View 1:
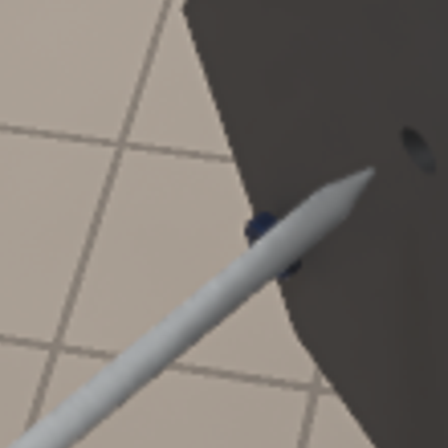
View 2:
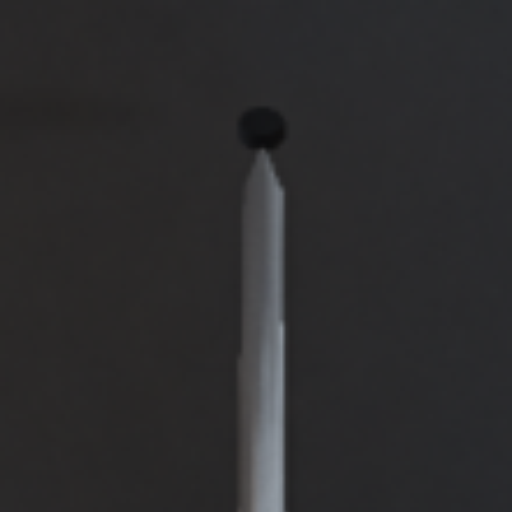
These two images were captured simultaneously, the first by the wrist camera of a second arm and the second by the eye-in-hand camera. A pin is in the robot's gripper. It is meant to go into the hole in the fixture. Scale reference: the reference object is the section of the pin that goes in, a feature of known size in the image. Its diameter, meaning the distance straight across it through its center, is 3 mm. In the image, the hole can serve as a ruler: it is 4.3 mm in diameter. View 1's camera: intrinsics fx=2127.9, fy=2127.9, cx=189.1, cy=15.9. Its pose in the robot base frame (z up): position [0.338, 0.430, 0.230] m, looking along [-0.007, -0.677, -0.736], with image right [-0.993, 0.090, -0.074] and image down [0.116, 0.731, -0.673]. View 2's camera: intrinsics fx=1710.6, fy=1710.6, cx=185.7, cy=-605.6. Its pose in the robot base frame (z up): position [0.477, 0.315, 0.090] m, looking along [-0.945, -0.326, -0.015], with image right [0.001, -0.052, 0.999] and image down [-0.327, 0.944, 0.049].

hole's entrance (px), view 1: (418, 150)
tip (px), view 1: (373, 170)
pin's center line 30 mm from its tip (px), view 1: (87, 408)
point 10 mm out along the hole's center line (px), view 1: (319, 214)
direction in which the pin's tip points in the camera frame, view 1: [0.73, -0.55, 0.41]
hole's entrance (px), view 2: (261, 129)
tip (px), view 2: (262, 151)
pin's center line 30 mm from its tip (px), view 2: (261, 489)
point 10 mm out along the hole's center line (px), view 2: (264, 208)
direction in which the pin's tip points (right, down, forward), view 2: [0.04, -0.32, 0.95]
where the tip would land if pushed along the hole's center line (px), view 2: (261, 121)
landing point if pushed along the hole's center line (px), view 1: (412, 145)
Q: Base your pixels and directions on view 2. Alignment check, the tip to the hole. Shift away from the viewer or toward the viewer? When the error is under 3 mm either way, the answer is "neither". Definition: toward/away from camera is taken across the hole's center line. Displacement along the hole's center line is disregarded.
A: neither
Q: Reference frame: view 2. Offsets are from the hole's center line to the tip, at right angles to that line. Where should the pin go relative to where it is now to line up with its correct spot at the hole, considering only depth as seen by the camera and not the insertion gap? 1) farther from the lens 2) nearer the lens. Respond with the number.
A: 1
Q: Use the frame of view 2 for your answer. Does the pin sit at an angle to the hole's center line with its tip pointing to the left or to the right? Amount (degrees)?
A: right, 1.3°
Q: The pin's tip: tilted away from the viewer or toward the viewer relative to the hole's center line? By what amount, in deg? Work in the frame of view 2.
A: toward, 7.0°
